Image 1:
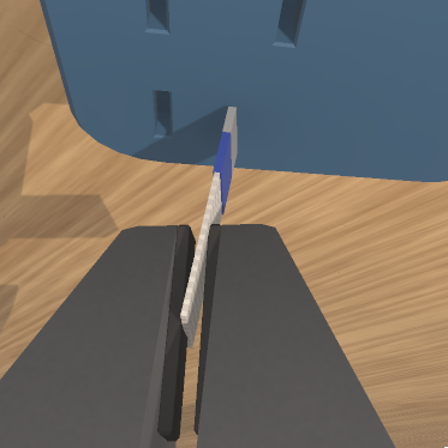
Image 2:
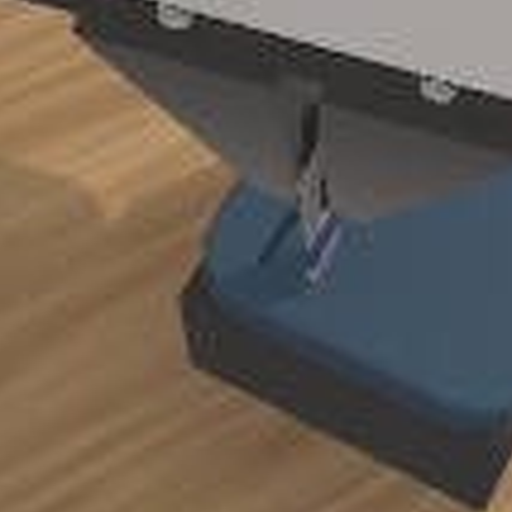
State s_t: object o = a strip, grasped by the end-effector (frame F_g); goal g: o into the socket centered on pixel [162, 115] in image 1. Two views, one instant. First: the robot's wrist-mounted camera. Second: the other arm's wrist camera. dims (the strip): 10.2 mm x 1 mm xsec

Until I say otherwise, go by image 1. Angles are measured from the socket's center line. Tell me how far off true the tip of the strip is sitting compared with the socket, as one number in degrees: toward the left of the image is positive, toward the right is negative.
-8°
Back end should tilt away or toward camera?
away
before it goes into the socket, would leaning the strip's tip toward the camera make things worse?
no
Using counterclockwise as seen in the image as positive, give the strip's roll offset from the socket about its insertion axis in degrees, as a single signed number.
5
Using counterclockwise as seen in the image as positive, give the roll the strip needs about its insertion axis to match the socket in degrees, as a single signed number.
-5
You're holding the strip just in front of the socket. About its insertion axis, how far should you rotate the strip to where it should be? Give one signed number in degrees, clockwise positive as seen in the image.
+5°
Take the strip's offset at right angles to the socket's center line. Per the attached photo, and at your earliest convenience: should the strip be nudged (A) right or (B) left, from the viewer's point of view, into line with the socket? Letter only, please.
B
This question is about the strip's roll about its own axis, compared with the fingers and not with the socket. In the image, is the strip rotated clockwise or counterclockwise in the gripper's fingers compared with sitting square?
clockwise
